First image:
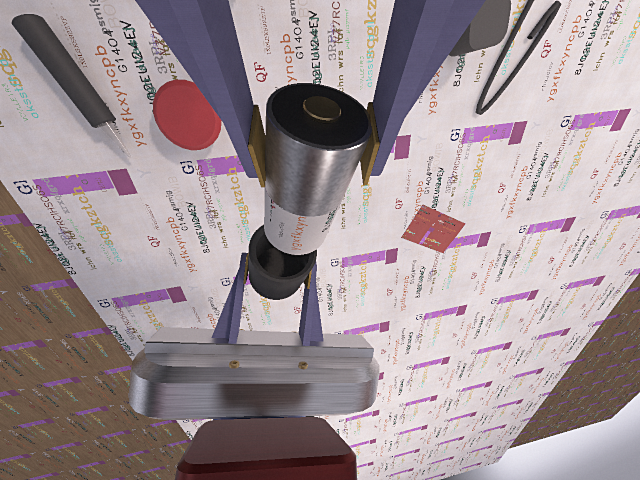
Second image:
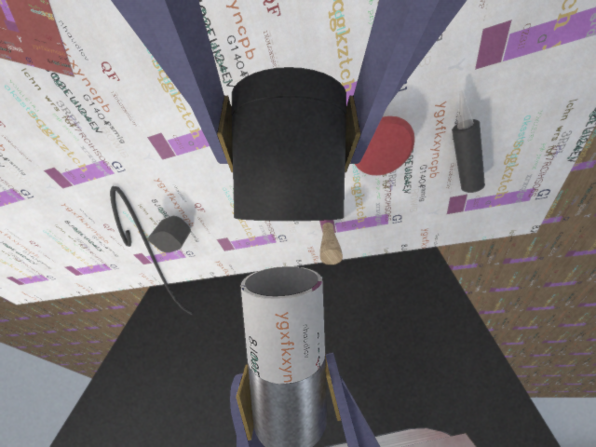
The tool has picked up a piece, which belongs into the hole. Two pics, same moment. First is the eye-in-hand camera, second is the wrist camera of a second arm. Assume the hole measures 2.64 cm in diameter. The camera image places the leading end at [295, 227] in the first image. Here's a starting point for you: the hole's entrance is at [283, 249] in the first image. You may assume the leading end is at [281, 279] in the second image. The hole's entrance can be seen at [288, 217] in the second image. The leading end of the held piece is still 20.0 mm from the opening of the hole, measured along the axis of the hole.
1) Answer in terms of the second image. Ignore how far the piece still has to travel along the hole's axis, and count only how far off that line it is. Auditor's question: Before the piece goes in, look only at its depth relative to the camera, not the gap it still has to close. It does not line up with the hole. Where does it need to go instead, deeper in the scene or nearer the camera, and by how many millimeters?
Nearer the camera, 1.3 mm

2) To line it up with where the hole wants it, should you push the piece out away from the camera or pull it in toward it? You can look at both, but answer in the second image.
Pull in

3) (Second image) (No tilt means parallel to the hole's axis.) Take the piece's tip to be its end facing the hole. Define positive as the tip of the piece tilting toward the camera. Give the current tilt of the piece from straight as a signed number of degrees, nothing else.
3

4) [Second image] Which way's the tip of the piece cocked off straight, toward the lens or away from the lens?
Toward

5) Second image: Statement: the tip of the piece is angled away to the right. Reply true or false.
false

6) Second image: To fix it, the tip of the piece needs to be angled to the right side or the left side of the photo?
It needs to be angled to the right side.
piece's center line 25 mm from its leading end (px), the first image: [305, 185]
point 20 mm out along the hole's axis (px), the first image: [290, 229]
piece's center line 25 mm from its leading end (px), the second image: [286, 349]
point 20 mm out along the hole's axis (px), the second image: [288, 280]
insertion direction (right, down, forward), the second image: [0.00, -1.00, -0.09]
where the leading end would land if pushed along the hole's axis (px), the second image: [281, 216]
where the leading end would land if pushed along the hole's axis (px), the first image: [288, 247]

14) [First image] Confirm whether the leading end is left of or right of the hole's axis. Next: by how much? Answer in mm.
2.0 mm right

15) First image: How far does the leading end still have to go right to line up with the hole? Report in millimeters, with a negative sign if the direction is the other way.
-2.0
